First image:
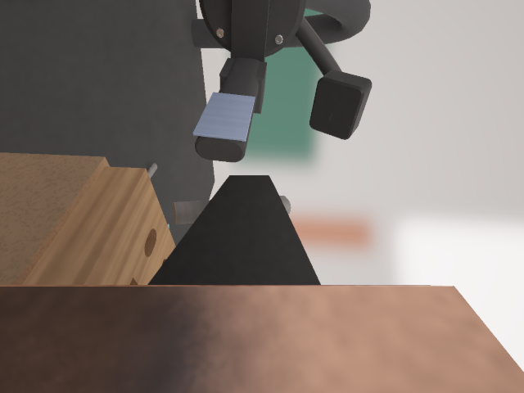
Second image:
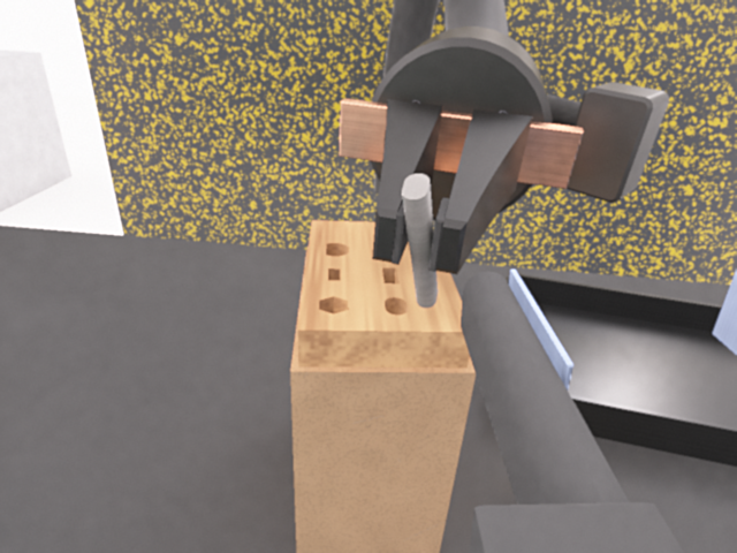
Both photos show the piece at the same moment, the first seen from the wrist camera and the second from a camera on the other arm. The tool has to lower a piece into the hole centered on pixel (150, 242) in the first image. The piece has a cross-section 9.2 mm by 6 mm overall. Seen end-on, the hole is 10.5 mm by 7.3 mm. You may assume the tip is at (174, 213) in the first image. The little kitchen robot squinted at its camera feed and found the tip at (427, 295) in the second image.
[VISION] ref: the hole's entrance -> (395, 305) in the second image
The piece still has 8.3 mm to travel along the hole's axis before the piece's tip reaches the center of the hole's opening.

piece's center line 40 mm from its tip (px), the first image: (278, 205)
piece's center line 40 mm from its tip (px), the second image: (416, 196)
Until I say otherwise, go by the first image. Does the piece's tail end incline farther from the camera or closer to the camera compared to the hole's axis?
farther
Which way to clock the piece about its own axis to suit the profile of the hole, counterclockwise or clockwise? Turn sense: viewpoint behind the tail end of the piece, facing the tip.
counterclockwise
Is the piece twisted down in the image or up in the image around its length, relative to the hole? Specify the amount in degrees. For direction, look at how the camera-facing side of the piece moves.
up, 16.9 degrees
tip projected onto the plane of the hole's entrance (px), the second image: (424, 318)
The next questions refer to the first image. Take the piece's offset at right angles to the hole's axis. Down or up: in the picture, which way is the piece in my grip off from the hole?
up
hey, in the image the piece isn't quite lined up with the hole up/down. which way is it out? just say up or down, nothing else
up
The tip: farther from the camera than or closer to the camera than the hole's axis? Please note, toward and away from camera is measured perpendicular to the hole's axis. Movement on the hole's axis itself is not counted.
closer
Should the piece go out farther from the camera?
Yes
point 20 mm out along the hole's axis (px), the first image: (207, 245)
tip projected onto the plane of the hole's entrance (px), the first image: (151, 212)
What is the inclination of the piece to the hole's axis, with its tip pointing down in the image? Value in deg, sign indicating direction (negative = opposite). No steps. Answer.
+8.6
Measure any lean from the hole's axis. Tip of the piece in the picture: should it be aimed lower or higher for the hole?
higher
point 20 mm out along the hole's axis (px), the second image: (401, 250)
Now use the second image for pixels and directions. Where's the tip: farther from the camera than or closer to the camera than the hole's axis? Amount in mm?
closer, 5.4 mm
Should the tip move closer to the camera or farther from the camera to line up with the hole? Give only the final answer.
farther
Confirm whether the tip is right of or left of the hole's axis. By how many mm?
right, 9.4 mm
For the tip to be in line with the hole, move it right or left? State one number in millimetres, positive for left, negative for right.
+9.4
